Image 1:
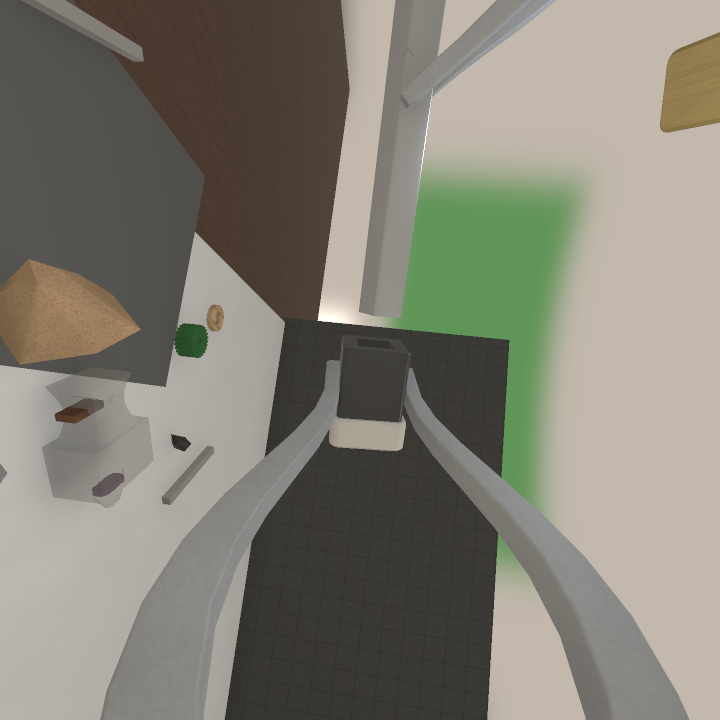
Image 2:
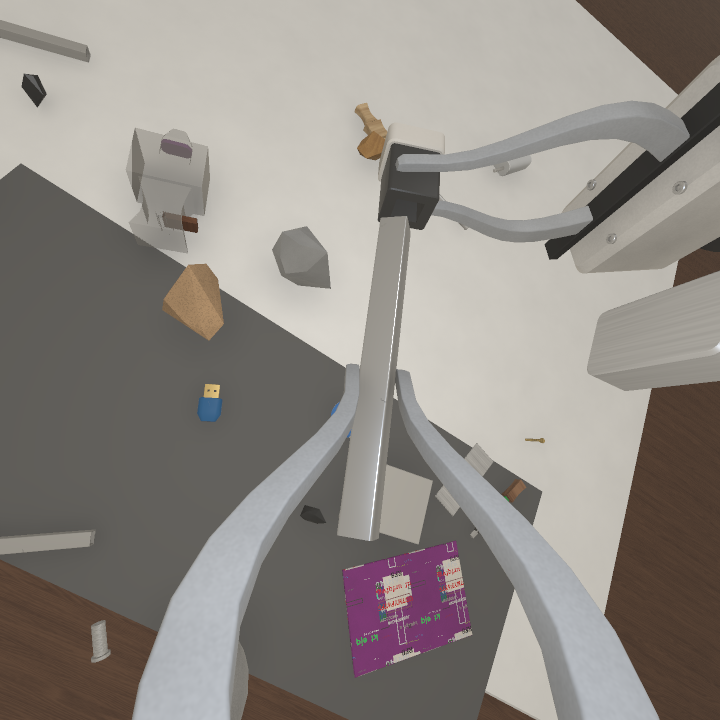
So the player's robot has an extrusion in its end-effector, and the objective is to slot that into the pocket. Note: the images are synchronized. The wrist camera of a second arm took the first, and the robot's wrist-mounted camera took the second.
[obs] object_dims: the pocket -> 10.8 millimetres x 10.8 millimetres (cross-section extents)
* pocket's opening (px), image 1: (374, 343)
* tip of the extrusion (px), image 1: (379, 314)
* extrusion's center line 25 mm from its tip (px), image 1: (390, 230)
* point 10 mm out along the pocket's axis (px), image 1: (378, 311)
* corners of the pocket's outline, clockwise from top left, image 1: (356, 338), (389, 341), (394, 349), (358, 345)
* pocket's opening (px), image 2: (406, 211)
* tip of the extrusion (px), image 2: (395, 226)
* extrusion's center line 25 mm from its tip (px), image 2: (388, 284)
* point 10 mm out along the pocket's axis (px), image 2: (405, 233)
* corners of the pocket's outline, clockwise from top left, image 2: (396, 198), (424, 204), (416, 222), (389, 217)
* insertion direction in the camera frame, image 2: [0.09, -0.95, 0.31]
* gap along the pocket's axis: 8.4 mm
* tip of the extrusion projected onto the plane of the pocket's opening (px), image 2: (397, 207)
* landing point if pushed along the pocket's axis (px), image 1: (376, 341)
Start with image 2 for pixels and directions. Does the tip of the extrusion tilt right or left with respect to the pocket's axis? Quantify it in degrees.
2° right
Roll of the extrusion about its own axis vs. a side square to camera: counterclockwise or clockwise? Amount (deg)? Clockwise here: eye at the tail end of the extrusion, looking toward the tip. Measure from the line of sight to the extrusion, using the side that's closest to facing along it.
14° counterclockwise
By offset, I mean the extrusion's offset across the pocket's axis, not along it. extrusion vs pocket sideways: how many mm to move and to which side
3.8 mm, right
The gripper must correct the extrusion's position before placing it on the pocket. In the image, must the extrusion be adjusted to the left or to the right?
To the right
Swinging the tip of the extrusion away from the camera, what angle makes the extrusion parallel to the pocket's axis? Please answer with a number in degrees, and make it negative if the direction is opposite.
-1
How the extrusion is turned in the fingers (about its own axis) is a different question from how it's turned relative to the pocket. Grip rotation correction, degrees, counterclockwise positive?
-21°
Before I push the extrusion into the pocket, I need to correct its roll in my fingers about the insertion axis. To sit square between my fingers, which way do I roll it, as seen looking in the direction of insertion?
Clockwise
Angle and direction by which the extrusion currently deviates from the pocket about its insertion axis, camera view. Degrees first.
24° counterclockwise
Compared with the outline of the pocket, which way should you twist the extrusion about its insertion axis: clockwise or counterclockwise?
Twist it clockwise.
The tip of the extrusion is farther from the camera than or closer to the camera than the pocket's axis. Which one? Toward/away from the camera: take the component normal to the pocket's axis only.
closer
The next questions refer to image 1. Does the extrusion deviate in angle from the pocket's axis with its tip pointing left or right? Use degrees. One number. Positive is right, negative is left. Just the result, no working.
0
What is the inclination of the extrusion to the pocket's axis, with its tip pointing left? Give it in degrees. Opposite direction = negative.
0
